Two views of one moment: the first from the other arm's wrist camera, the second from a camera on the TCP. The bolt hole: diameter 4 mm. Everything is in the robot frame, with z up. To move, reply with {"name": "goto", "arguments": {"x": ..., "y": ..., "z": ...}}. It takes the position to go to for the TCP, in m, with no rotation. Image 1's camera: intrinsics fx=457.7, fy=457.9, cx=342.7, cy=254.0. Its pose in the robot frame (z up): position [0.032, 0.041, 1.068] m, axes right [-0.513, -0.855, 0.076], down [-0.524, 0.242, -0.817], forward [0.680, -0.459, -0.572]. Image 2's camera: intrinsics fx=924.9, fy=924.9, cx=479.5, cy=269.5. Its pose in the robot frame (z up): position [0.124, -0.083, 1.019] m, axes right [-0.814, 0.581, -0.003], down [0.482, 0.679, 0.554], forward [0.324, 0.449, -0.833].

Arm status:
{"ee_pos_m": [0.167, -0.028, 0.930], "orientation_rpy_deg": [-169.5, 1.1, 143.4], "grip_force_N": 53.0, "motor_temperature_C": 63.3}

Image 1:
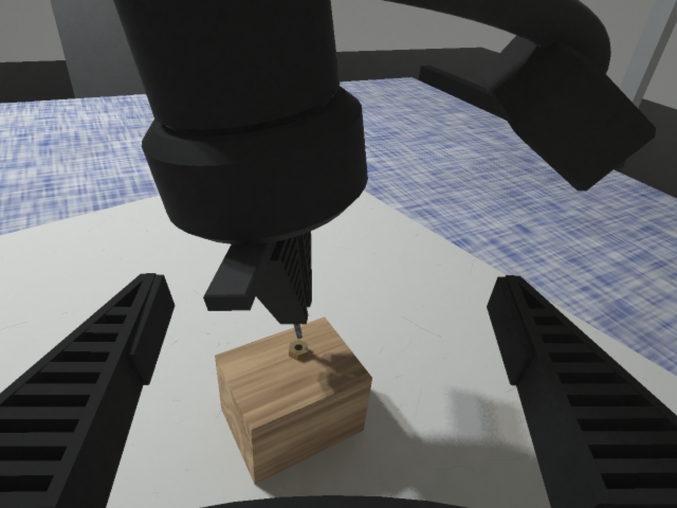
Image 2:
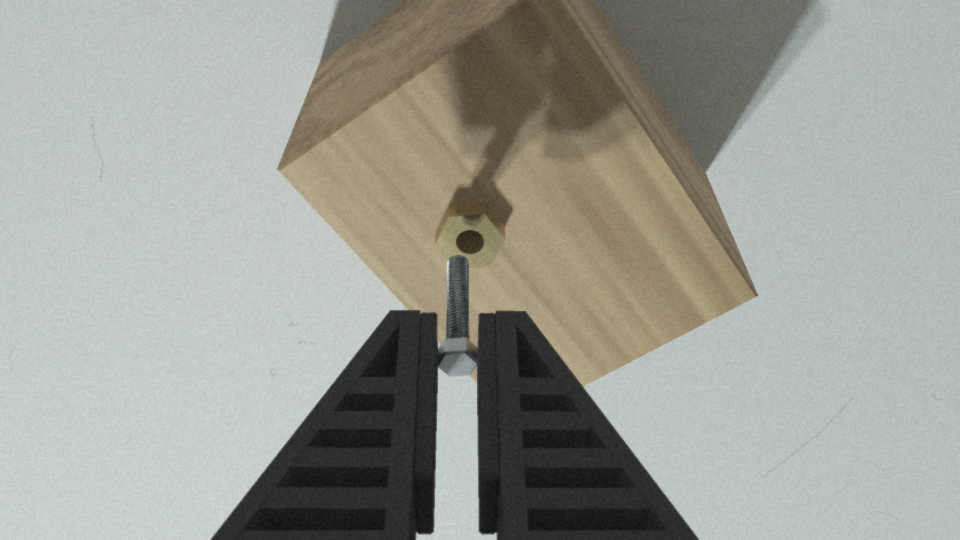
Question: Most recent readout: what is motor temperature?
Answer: 63.3 C

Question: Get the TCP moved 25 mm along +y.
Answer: {"name": "goto", "arguments": {"x": 0.167, "y": -0.003, "z": 0.930}}
